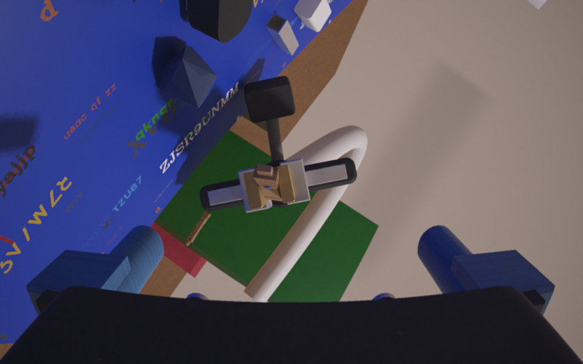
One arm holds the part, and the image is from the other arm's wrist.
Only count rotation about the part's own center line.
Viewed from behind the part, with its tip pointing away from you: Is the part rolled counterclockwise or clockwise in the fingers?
Counterclockwise
